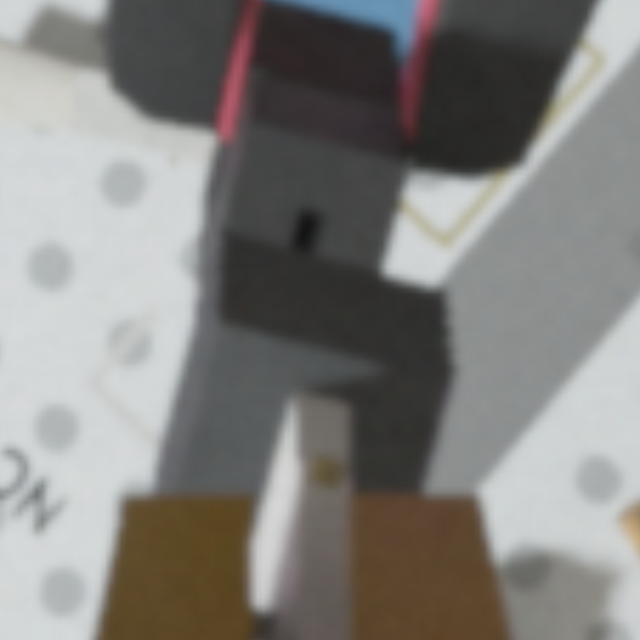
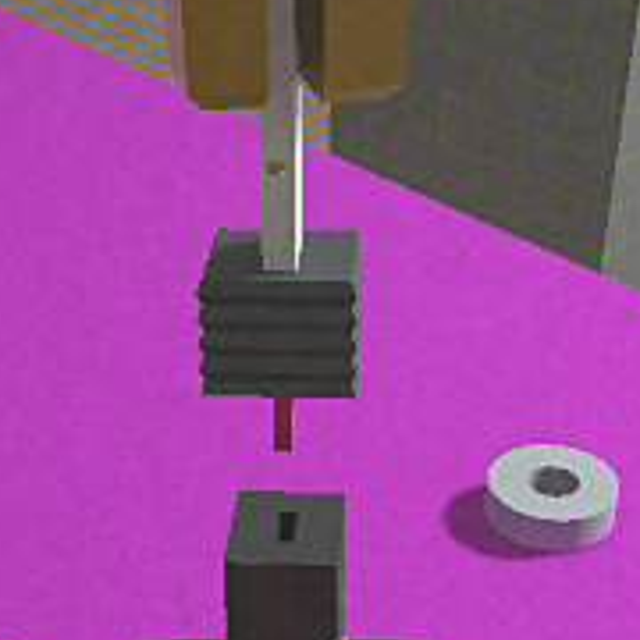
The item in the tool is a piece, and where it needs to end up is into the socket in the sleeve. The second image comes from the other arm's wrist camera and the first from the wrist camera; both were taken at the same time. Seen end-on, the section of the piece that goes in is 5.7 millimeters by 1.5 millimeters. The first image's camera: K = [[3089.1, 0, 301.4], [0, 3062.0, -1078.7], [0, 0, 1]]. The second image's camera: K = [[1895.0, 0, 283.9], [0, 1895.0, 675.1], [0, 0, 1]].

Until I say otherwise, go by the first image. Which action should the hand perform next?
It's lined up and straight, so guide it straight in.
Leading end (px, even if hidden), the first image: (300, 324)
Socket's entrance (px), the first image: (300, 257)
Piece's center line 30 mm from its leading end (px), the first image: (301, 610)
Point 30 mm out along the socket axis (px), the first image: (300, 515)
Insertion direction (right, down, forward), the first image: [0.00, 0.00, 1.00]
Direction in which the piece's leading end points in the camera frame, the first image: [0.00, 0.00, 1.00]
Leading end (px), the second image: (285, 438)
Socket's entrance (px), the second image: (286, 526)
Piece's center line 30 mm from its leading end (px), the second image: (280, 97)
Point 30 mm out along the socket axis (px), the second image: (282, 203)
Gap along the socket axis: 9 mm
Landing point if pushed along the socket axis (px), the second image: (286, 526)
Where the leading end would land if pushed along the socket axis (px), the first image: (300, 257)
